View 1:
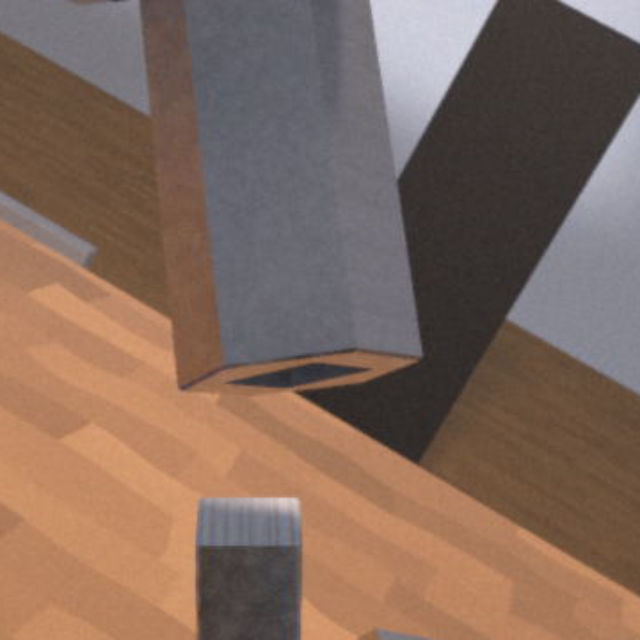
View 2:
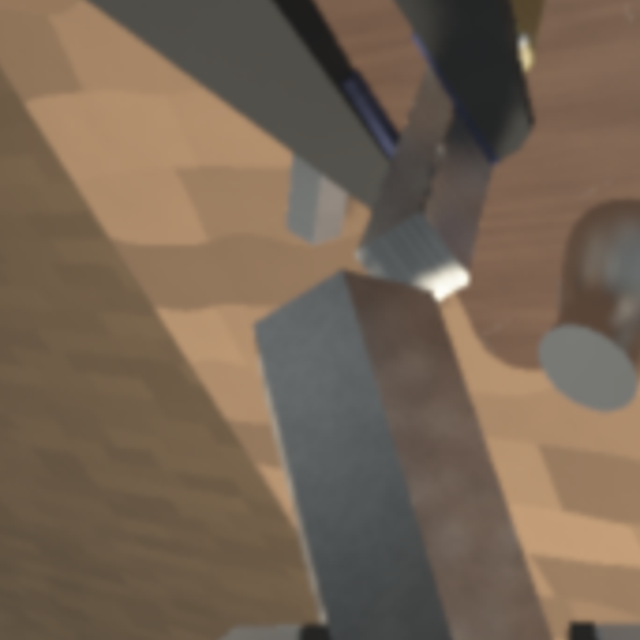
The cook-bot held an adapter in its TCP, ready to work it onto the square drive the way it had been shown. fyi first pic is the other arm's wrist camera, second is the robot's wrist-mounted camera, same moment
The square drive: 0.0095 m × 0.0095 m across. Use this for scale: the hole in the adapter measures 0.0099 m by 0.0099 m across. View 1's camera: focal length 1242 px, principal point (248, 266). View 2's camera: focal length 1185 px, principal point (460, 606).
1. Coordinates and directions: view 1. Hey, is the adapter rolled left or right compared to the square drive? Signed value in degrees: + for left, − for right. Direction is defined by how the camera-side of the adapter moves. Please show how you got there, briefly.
Across its leading end, its midline runs from (215, 394) to (391, 355)
Matched to the square drive, that would run from (193, 388) to (405, 363)
So it's rolled about 35° left
Final answer: 35
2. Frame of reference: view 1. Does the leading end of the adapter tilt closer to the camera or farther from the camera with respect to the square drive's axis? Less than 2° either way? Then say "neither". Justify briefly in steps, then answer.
If it were straight, the adapter would be seen about 69° from end-on
It's seen about 98° from end-on
Its tail end leans 98 - 69 = 29° farther from the camera, so its leading end points closer to the camera
Final answer: closer
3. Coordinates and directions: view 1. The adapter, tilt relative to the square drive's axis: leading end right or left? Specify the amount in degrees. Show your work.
Leading end at (299, 376)
30 mm back along its center line: (260, 56)
If it were straight, that would be at (303, 24)
The difference has a component of 42.6 px left
At about 11.6 px/mm, that's 42.6 / 11.6 = 3.7 mm
Its tail end leans asin(3.7 / 30) = 7° that way, so its leading end points right
Final answer: 7° right
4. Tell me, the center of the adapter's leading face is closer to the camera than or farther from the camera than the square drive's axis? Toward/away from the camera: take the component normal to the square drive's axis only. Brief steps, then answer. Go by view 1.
View 1: leading end at (299, 376), square drive at (248, 520)
View 2: leading end at (346, 339), square drive at (411, 266)
Let g be the gap along the axis, d the offset away from view 1's camera, and s the offset to the right in view 1
s ≈ 4.4 mm
In view 1 it looks 12.3 mm out along the axis: 0.89 g + 0.46 d - 0.01 s = 12.3
In view 2 it looks -4.3 mm across the axis (right is positive): 0.77 d - 0.64 s = -4.3
Solving: g = 14.9 mm, d = -1.9 mm
Final answer: closer
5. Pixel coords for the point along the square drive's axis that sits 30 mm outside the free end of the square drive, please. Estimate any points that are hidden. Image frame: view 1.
(248, 200)
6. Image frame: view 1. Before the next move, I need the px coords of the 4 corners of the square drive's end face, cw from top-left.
(198, 497), (298, 497), (302, 546), (194, 546)
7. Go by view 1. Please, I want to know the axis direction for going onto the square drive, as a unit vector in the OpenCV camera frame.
[0.00, 0.96, 0.27]
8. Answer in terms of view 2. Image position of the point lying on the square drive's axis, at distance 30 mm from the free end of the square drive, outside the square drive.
(365, 418)
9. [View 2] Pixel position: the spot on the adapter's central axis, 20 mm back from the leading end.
(392, 500)
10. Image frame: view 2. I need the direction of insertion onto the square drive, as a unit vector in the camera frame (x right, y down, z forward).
[0.11, -0.68, 0.73]
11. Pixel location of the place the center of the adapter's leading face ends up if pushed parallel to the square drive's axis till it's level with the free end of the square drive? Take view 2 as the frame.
(370, 271)
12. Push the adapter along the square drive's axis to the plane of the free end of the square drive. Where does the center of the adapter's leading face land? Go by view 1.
(297, 531)
